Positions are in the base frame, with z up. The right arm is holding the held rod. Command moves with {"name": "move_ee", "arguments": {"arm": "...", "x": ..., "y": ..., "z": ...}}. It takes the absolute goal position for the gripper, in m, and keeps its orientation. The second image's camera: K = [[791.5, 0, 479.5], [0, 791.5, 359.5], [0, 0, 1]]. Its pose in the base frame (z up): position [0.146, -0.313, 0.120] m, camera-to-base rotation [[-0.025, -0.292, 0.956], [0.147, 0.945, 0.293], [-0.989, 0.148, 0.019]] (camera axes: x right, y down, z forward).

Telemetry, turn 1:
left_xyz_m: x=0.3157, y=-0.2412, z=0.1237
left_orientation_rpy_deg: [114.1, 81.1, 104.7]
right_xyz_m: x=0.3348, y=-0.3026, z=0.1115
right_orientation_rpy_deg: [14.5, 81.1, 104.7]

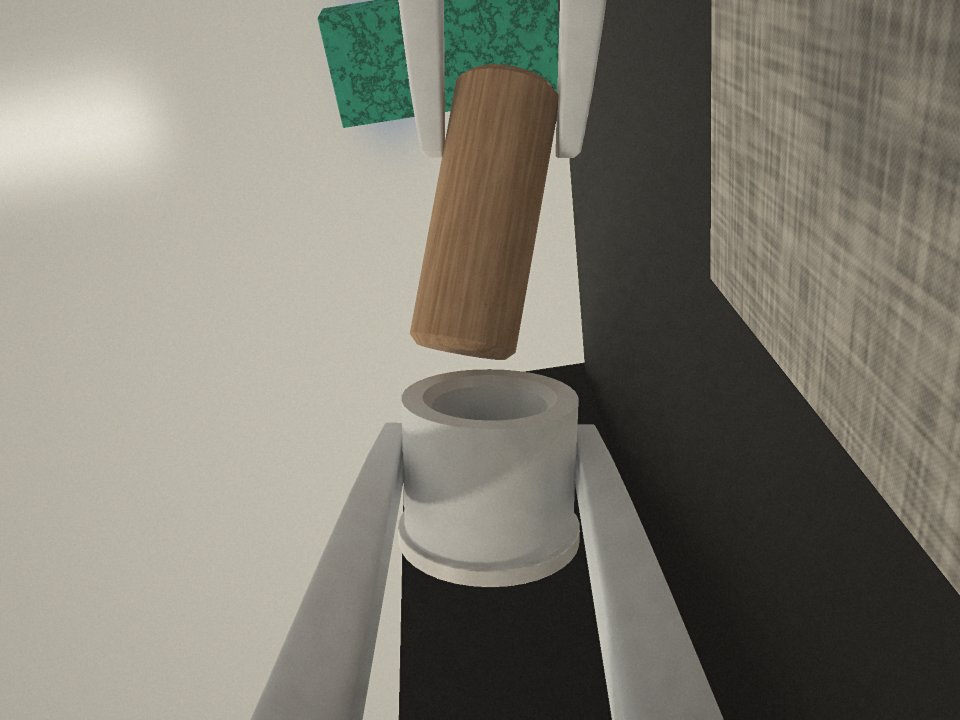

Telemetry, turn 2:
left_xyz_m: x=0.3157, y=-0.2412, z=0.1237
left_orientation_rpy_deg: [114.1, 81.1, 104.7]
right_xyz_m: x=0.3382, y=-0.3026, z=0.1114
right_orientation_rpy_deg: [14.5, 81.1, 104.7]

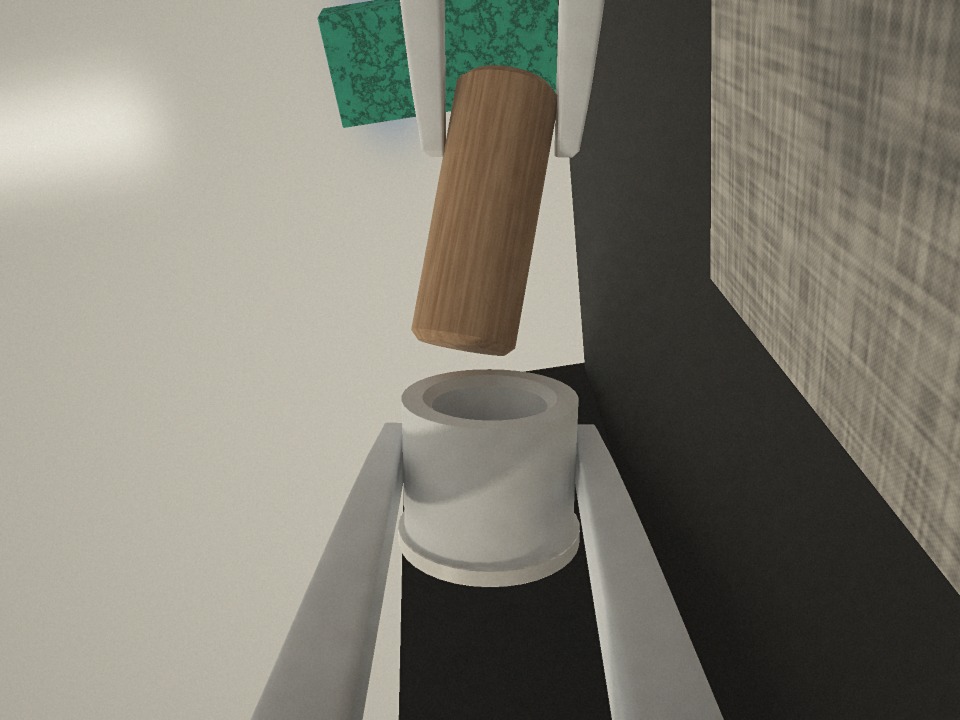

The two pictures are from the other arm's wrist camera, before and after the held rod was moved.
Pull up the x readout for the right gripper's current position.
0.3382 m
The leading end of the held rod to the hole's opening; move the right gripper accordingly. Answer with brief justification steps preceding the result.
Now at x=0.3382, y=-0.3026, z=0.1114
Move by x=-0.0148, y=0.0075, z=-0.0050
x: 0.3382 - 0.0148 = 0.3234
y: -0.3026 + 0.0075 = -0.2951
z: 0.1114 - 0.0050 = 0.1064
Final answer: {"name": "move_ee", "arguments": {"arm": "right", "x": 0.3234, "y": -0.2951, "z": 0.1064}}
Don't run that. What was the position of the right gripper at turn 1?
x=0.3348, y=-0.3026, z=0.1115
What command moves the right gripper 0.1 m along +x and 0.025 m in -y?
{"name": "move_ee", "arguments": {"arm": "right", "x": 0.4382, "y": -0.3276, "z": 0.1114}}
